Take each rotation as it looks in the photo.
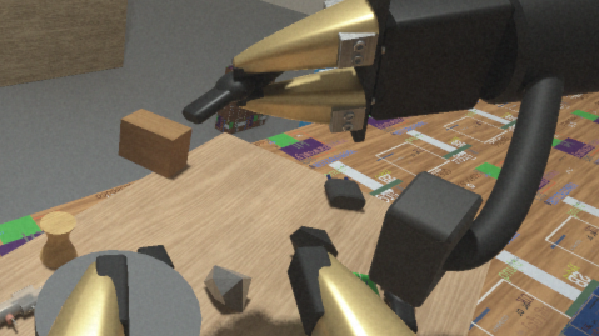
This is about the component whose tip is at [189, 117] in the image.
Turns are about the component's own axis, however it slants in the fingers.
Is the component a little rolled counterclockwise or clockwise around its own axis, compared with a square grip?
Counterclockwise
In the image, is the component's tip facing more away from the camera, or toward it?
Toward
